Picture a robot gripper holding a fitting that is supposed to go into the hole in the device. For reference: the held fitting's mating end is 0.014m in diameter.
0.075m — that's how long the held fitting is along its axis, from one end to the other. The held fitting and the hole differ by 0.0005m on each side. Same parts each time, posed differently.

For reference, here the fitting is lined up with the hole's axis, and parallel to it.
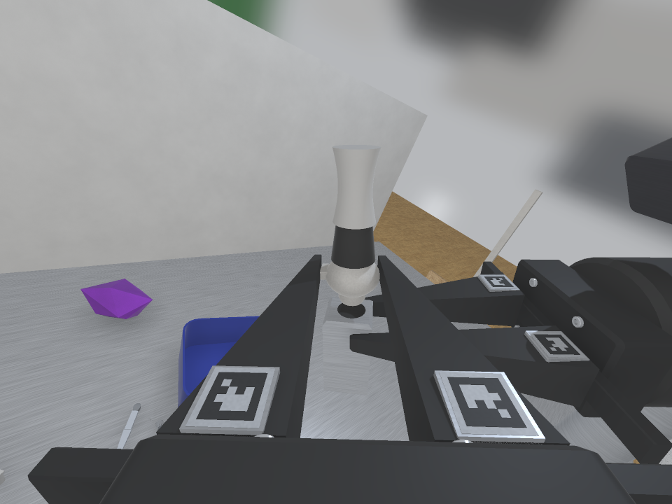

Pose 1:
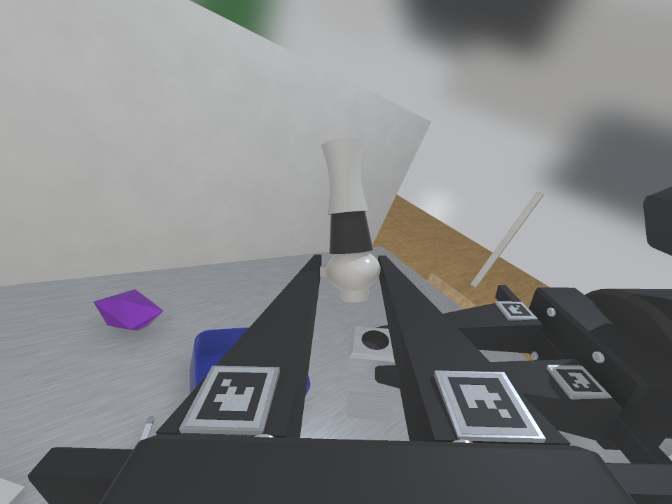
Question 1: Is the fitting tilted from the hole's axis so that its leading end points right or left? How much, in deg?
Right, 8 degrees
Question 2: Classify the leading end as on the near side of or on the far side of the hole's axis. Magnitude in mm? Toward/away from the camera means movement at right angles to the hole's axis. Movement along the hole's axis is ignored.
Near side, 3.7 mm
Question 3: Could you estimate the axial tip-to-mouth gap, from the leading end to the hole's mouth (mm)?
28.2 mm

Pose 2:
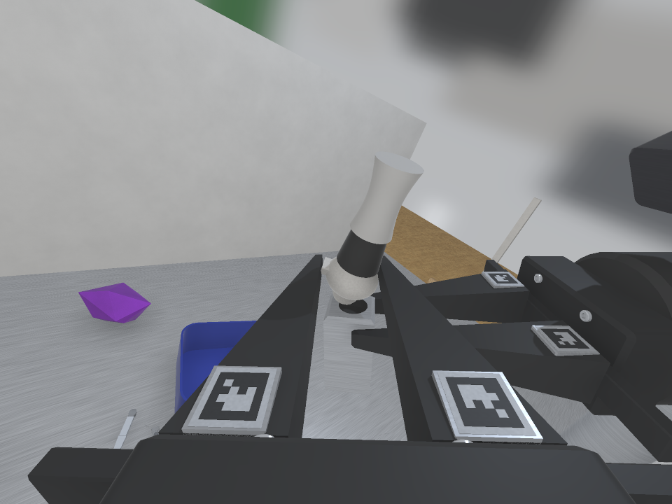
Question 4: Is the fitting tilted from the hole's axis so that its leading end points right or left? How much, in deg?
Left, 16 degrees
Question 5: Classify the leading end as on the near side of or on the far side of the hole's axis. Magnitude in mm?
Far side, 4.9 mm
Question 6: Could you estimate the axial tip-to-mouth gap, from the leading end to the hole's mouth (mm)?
2.1 mm

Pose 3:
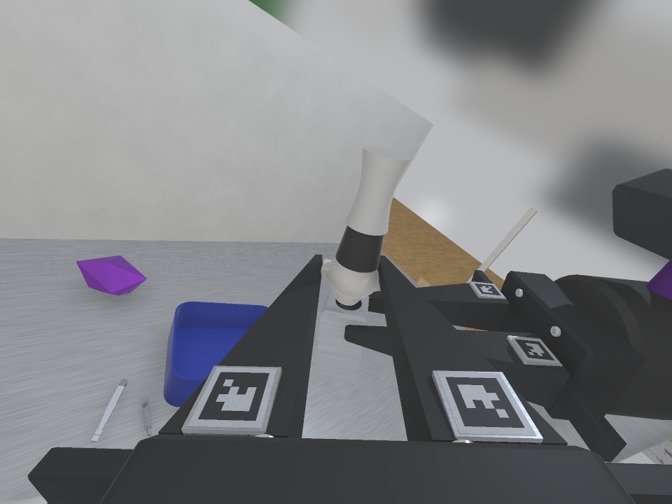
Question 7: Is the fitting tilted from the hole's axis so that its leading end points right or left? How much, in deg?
Left, 6 degrees
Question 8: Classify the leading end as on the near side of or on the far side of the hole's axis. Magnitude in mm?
Near side, 8.0 mm
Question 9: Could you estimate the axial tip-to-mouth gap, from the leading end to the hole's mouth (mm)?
8.0 mm

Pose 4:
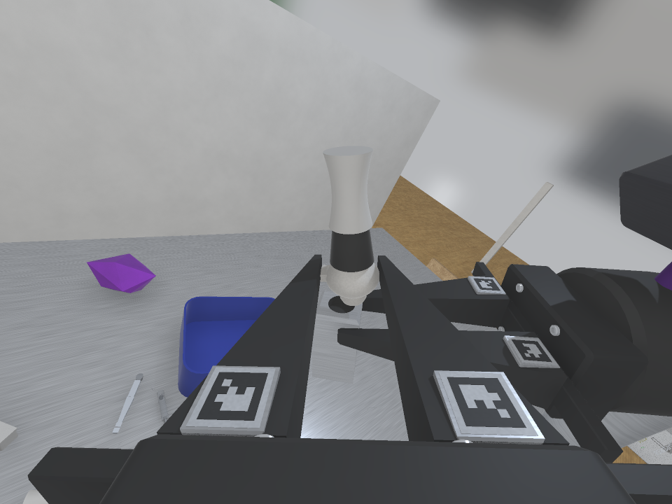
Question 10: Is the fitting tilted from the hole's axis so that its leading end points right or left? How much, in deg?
Right, 6 degrees
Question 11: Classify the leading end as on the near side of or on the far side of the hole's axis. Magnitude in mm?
Near side, 4.6 mm
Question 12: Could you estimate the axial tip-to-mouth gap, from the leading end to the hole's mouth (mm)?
8.2 mm
